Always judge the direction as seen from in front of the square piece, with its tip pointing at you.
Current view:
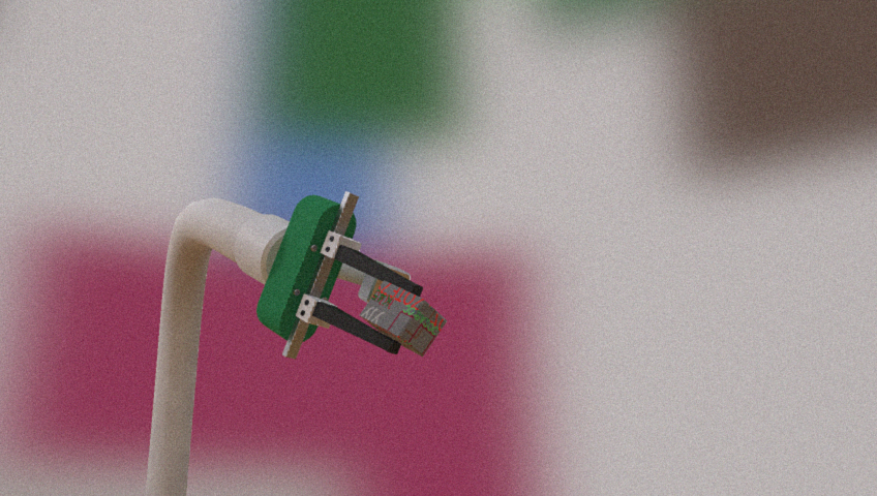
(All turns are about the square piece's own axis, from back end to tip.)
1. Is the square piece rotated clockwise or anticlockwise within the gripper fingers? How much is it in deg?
Clockwise, 18°
